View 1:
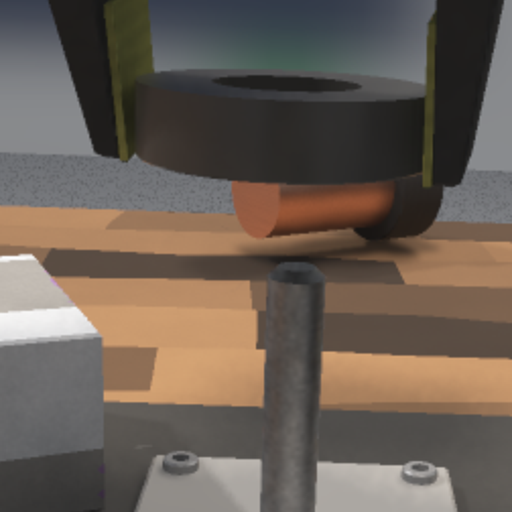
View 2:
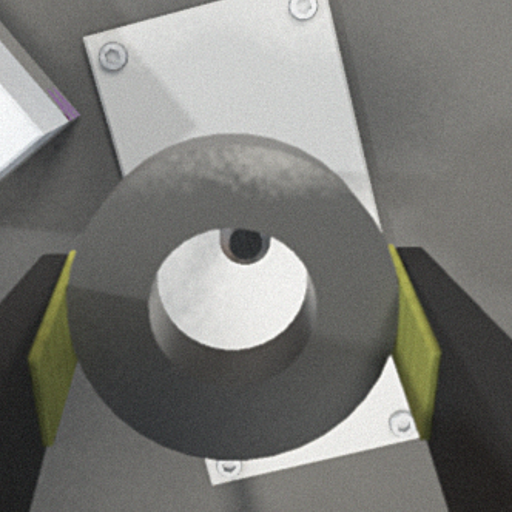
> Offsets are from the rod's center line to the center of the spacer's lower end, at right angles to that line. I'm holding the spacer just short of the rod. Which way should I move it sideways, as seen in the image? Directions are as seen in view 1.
Right.
